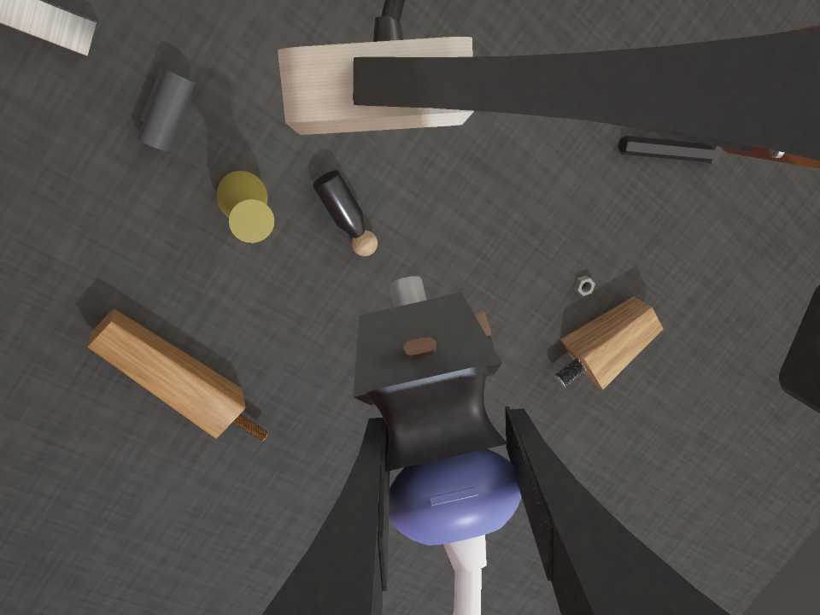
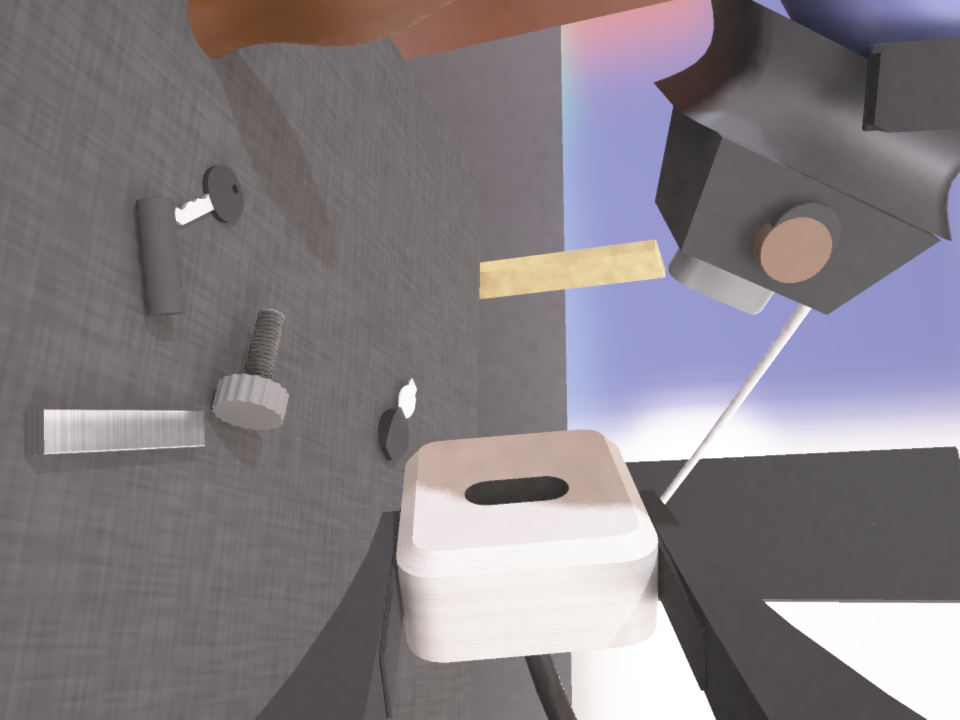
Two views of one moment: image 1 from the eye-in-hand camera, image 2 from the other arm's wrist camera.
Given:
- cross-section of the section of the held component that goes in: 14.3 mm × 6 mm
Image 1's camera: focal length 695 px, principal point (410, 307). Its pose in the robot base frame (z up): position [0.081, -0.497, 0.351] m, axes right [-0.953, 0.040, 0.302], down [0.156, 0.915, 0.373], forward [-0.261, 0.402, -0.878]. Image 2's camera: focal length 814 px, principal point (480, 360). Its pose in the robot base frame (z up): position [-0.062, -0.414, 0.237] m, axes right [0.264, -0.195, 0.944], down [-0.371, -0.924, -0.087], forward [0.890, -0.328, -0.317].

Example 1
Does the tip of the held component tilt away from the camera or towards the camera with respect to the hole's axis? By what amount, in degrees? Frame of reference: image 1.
Away, 28°
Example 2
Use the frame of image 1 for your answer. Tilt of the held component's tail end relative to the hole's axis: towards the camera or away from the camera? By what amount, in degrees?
Towards, 28°
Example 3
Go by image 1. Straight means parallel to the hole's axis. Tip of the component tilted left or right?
Left
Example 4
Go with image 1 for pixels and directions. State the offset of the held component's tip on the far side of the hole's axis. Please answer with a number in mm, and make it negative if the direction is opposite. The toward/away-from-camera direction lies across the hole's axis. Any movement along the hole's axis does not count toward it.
-28
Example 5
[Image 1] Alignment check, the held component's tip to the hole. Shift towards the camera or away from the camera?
Away
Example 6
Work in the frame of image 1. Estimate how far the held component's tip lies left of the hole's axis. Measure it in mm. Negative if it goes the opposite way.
0
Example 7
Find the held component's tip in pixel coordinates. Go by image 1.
(406, 285)
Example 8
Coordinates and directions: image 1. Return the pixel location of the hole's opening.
(394, 126)
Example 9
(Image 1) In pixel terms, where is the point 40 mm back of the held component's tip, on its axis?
(454, 498)
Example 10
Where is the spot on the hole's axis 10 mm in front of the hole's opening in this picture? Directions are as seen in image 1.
(397, 173)
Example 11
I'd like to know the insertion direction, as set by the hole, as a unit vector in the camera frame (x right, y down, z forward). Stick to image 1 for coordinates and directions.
[-0.06, -0.96, -0.29]
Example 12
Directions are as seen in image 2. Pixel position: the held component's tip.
(712, 291)
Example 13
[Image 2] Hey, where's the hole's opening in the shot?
(516, 490)
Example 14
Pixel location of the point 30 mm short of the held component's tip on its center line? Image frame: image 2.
(849, 78)
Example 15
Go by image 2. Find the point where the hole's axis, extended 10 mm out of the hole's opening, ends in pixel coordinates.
(512, 429)
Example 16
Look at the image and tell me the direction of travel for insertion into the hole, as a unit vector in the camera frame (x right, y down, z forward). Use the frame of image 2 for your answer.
[0.07, 0.93, 0.35]
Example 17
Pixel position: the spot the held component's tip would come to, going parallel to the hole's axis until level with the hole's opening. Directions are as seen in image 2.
(707, 478)
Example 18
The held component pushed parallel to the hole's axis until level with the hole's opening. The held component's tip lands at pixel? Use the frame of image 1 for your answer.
(396, 131)
